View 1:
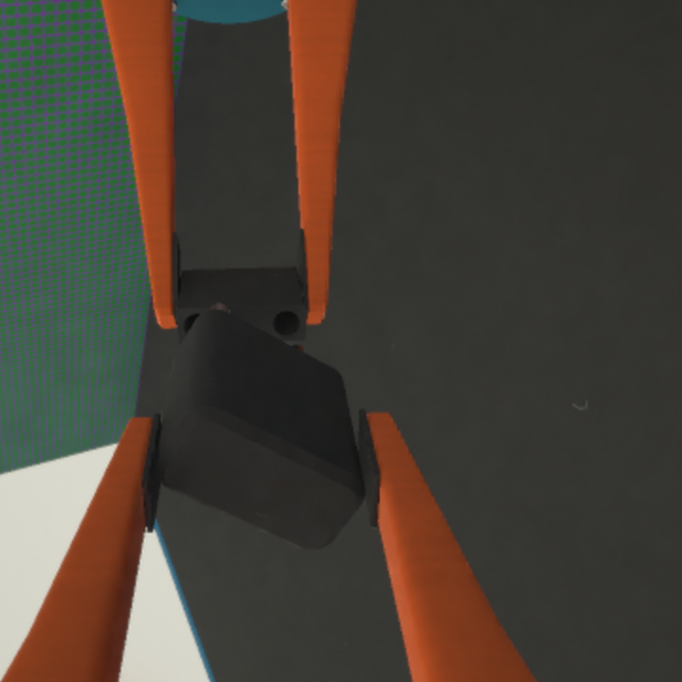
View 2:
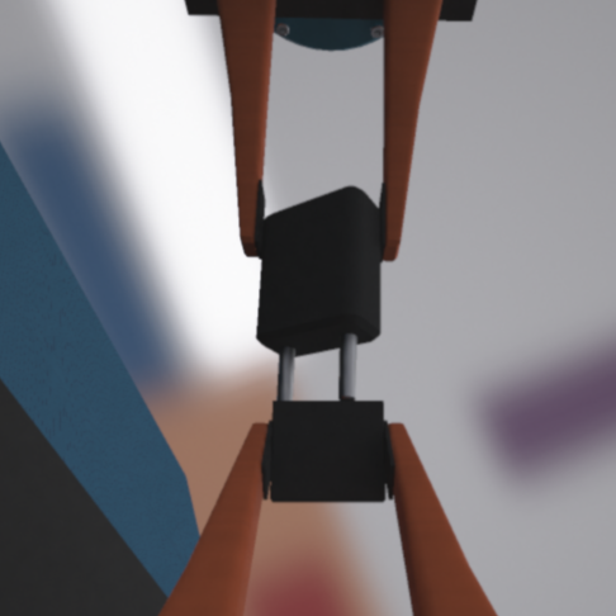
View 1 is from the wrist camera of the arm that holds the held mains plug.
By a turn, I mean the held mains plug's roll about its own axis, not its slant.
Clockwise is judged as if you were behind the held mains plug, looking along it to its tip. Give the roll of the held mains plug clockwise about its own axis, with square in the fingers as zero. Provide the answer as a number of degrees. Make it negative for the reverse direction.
+31.5
